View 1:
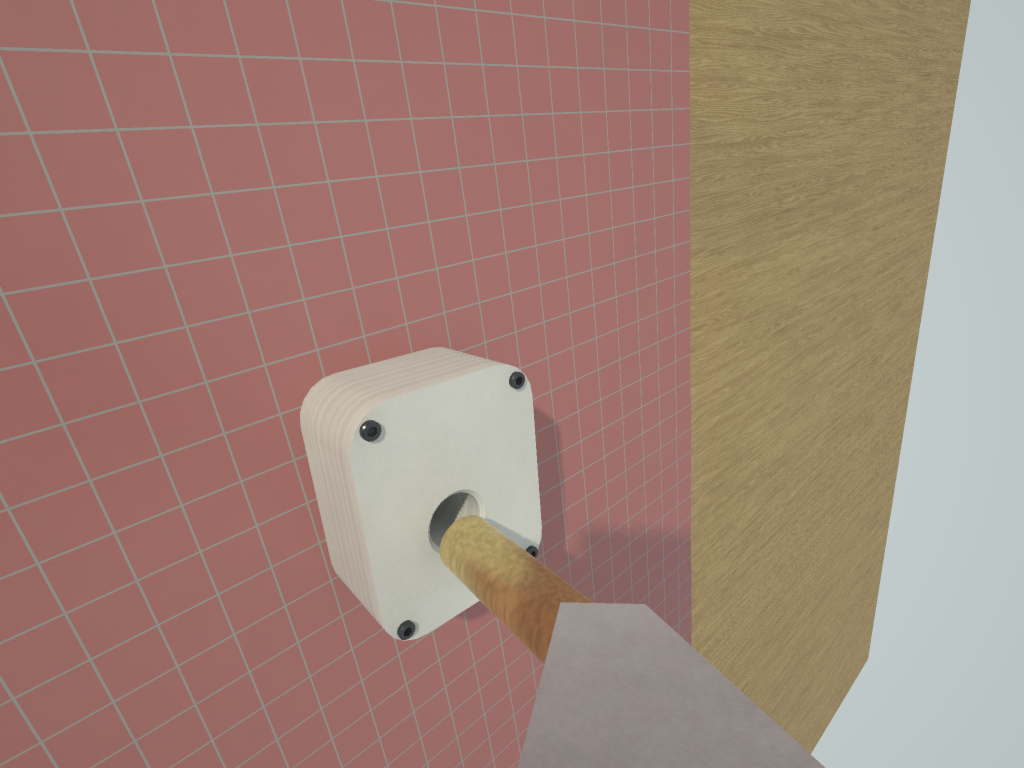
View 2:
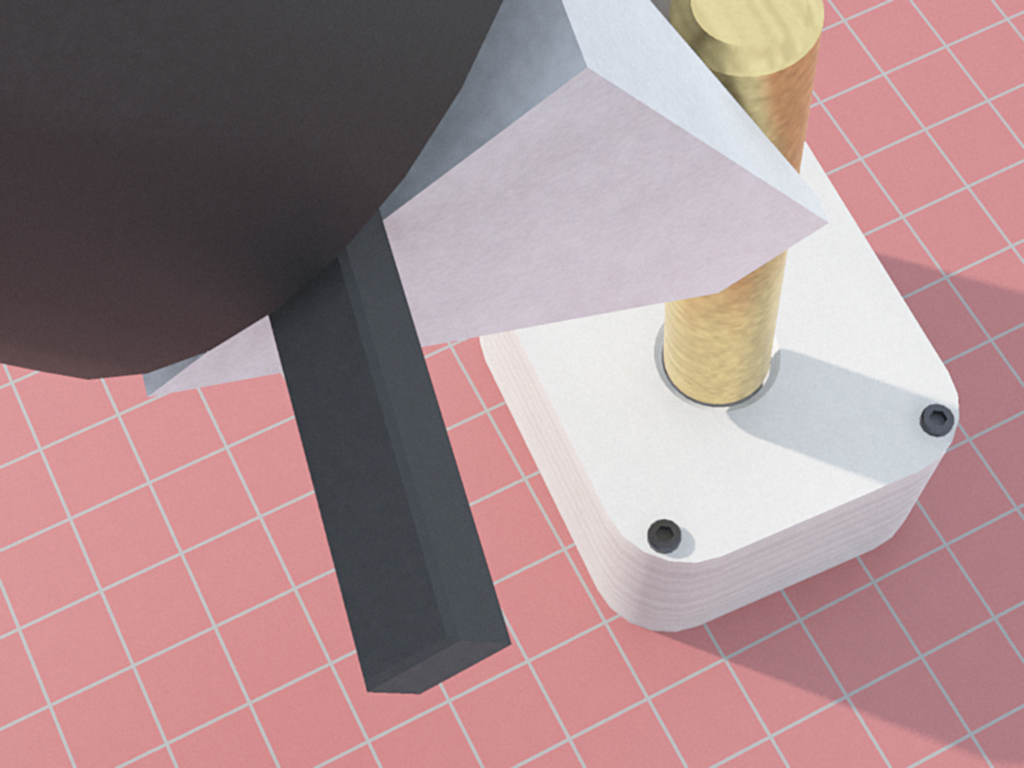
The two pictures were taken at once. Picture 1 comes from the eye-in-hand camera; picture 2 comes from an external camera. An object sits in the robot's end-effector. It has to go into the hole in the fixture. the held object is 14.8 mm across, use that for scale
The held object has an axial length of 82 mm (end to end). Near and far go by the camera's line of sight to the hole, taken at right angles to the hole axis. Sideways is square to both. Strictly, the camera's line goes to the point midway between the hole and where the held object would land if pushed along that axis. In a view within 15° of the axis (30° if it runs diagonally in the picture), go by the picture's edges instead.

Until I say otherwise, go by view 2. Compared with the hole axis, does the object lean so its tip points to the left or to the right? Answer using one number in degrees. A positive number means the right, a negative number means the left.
4

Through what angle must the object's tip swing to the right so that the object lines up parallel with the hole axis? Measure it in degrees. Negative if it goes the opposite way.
-4

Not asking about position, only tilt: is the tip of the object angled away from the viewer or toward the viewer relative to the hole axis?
Away

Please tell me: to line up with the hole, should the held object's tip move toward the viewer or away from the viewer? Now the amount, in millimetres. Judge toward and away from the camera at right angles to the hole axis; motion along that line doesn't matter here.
3.0 mm away

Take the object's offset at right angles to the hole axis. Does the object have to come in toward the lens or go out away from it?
out
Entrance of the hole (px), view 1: [458, 522]
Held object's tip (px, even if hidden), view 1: [461, 539]
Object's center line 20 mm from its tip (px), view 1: [506, 578]
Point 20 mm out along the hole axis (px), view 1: [506, 556]
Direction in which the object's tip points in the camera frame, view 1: [-0.58, -0.21, 0.79]
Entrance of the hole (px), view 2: [717, 354]
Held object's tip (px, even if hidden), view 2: [716, 361]
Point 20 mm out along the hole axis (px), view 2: [734, 286]
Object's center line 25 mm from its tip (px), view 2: [723, 277]
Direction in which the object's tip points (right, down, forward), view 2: [0.08, 0.41, 0.91]
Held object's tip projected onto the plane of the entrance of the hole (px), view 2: [713, 372]
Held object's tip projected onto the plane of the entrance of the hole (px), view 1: [453, 533]
